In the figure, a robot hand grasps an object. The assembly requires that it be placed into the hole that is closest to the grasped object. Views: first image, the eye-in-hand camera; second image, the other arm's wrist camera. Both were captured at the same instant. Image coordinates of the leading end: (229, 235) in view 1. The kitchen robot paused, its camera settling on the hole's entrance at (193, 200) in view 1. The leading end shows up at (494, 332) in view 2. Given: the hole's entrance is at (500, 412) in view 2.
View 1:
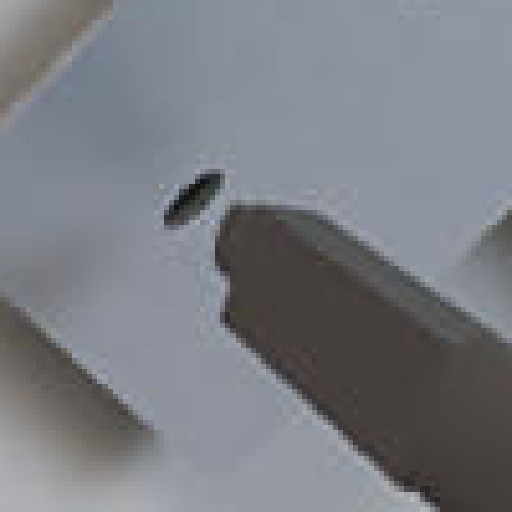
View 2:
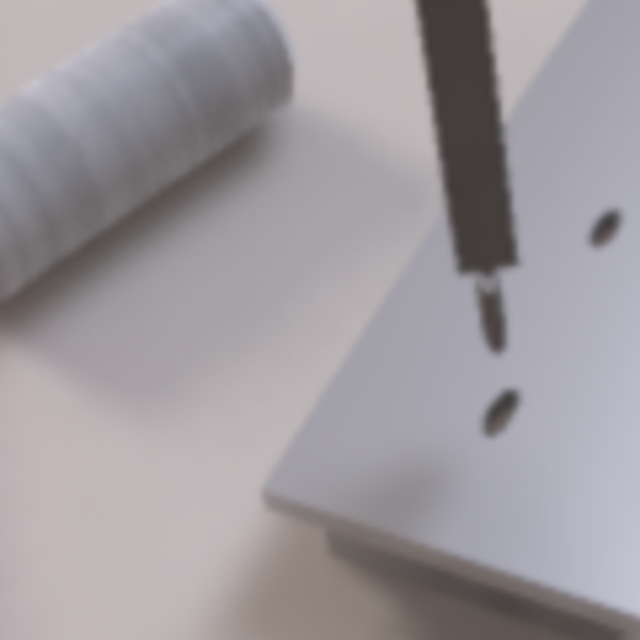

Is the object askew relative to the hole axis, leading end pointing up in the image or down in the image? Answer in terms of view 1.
down
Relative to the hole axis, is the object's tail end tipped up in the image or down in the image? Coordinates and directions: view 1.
up
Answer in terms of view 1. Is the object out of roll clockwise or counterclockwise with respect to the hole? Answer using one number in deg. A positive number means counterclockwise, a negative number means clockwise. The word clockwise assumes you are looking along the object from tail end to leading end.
31
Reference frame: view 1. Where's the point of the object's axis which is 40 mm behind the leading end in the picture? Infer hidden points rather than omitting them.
(440, 404)
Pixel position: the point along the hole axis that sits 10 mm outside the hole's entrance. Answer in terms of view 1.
(237, 242)
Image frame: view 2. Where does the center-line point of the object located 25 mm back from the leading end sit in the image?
(454, 34)
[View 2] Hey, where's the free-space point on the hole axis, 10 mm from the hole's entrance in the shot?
(496, 319)
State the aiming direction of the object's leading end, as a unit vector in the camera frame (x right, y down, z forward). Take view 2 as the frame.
[0.08, 0.58, 0.81]
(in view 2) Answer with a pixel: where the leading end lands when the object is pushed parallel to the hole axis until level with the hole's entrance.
(498, 412)
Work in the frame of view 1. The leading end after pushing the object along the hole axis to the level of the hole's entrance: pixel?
(191, 199)
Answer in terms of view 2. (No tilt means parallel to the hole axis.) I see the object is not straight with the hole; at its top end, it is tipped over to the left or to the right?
It is tipped to the left.
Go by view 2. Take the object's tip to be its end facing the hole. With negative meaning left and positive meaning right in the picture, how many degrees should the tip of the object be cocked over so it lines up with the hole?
-3°
